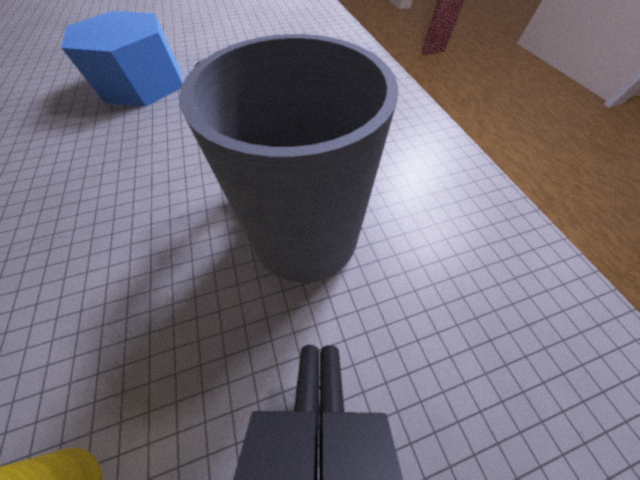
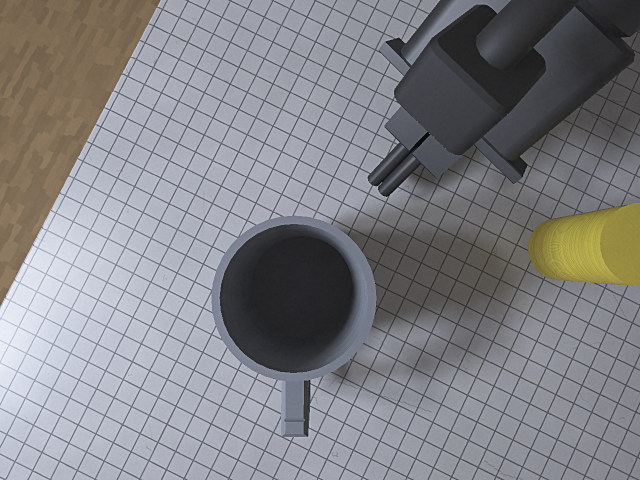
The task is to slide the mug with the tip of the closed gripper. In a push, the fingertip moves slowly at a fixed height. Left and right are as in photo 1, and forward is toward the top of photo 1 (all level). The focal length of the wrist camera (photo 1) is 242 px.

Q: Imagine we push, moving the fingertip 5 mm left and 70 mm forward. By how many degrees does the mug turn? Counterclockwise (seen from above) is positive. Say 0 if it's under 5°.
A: 6

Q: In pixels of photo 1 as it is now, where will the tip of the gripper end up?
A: [310, 230]

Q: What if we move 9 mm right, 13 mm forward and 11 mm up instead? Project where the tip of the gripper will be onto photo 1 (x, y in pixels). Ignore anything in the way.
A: [341, 328]

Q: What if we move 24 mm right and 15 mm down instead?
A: [367, 366]

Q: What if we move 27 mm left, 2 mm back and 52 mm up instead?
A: [211, 363]
